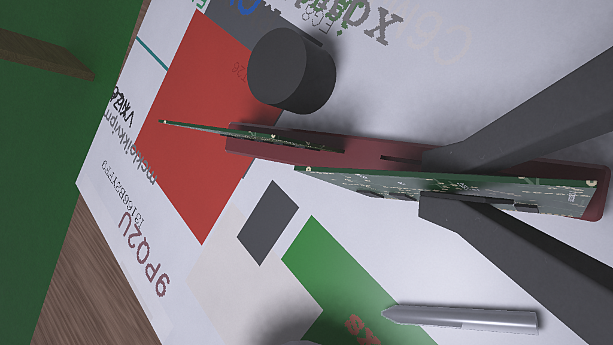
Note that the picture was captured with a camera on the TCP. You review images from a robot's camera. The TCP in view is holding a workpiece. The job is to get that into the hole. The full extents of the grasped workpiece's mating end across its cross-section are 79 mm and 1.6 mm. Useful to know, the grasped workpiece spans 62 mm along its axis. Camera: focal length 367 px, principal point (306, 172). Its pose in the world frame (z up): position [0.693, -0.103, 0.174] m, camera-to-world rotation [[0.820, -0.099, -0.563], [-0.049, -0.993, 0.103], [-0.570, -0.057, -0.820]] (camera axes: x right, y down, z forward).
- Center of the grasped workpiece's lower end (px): (459, 203)
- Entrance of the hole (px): (467, 169)
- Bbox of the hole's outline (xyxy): [382, 155, 580, 189]
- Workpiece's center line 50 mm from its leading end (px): (423, 181)
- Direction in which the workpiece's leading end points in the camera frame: [0.55, 0.20, 0.81]
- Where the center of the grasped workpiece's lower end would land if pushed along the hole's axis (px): (463, 203)

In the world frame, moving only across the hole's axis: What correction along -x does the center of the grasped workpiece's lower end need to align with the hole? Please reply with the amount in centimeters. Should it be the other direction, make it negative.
-0.3

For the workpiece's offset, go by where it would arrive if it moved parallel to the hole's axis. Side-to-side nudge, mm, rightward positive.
2 mm

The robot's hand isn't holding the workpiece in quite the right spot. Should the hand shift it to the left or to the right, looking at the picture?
It should shift it to the right.

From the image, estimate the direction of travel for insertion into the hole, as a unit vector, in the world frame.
[0.00, 0.00, -1.00]

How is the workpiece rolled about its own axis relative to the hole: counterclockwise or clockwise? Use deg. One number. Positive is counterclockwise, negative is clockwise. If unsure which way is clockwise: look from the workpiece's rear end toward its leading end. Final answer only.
6

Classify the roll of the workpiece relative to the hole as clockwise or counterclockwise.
Counterclockwise

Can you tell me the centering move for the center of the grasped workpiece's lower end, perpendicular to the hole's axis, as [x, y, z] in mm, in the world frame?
[2.8, 14.0, 0.0]

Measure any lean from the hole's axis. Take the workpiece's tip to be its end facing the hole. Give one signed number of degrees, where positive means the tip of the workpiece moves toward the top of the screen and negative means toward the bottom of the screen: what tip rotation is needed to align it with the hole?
8

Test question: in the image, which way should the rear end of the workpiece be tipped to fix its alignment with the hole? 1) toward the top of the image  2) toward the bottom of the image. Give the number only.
2

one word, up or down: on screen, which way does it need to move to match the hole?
up

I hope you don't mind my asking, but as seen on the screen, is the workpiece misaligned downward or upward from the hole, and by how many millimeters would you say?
Downward, 14 mm

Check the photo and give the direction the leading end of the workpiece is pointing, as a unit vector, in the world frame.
[-0.02, -0.14, -0.99]
